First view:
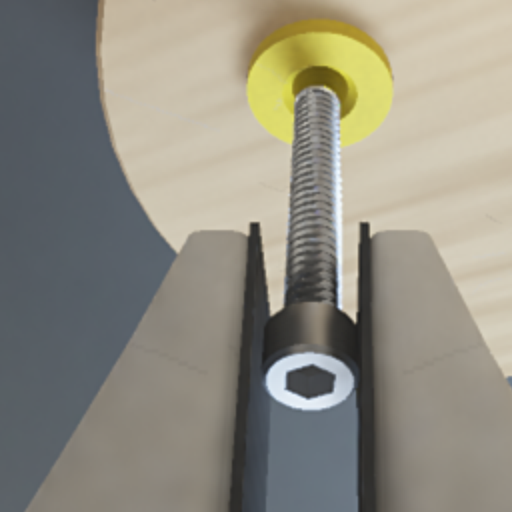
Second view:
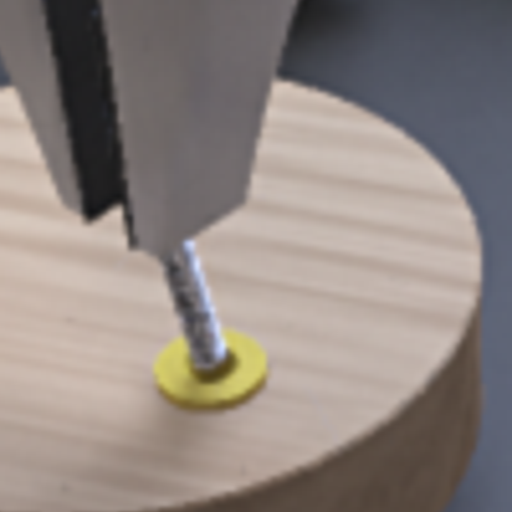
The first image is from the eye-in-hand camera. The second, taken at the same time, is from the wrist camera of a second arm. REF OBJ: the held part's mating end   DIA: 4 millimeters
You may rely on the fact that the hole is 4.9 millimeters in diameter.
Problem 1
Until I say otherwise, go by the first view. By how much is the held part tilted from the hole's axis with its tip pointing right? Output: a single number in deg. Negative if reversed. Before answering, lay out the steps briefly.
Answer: Tip at [317, 105]
30 mm back along its center line: [310, 372]
If it were straight, that would be at [311, 415]
The difference has a component of 1.9 px left
At about 15.37 px/mm, that's 1.9 / 15.37 = 0.1 mm
Its back end leans asin(0.1 / 30) = 0° that way
=> 0
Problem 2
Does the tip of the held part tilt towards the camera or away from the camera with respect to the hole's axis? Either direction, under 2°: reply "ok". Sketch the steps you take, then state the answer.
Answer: If it were straight, the held part would be seen about 41° from end-on
It's seen about 32° from end-on
Its back end leans 41 - 32 = 9° towards the camera, so its tip points away from the camera
=> away
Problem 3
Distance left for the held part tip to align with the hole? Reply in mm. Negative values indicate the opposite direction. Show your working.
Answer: Tip at [317, 105], hole at [320, 95]
Gap along the axis ≈ 1.4 mm
Pushed straight in, it lands at [317, 93]
Its miss has a component of 2.6 px left
Scale that way ≈ 11.62 px/mm
Offset = 2.6 / 11.62 = 0.2 mm
=> -0.2
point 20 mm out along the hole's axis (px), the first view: [317, 281]
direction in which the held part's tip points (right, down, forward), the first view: [0.00, -0.78, 0.63]
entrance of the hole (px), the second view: [210, 364]
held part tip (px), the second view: [209, 356]
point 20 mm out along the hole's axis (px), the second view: [190, 217]
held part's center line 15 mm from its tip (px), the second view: [177, 259]
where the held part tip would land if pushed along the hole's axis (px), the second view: [210, 366]
